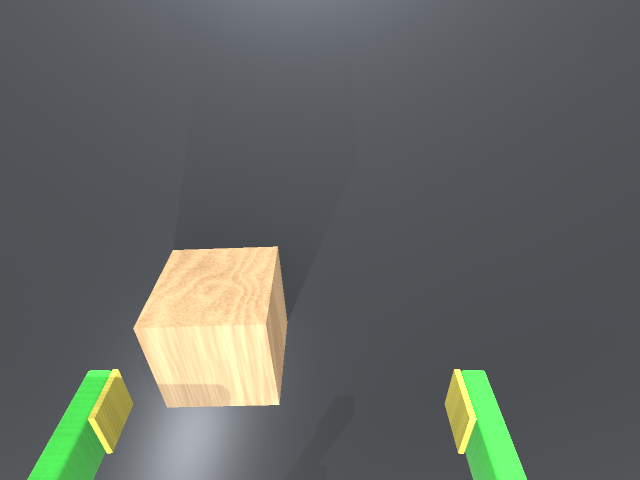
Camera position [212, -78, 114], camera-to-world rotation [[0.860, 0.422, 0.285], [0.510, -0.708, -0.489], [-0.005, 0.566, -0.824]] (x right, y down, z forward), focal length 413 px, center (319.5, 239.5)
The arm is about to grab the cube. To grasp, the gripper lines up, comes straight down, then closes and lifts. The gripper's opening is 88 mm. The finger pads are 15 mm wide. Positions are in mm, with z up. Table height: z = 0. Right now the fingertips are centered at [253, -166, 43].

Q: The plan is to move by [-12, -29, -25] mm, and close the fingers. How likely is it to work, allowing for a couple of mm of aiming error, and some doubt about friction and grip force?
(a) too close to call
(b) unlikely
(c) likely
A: c

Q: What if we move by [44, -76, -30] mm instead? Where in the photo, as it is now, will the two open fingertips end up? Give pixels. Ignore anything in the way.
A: [202, 451] and [396, 451]

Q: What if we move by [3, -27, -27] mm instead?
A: [142, 364] and [384, 364]

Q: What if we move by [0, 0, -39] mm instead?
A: [169, 291] and [420, 291]

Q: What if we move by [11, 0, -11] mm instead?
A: [177, 367] and [467, 366]

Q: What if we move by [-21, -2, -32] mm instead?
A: [99, 285] and [369, 285]

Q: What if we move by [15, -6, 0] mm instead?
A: [174, 413] and [477, 413]

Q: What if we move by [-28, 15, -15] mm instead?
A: [58, 274] and [388, 273]
